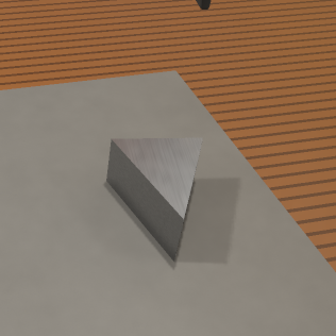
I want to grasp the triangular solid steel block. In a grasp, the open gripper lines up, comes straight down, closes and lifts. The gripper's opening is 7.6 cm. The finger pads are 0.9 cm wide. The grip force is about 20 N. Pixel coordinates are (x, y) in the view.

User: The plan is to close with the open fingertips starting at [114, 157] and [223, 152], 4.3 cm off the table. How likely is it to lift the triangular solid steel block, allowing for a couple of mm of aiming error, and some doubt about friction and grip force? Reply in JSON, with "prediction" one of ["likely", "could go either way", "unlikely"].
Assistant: {"prediction": "unlikely"}
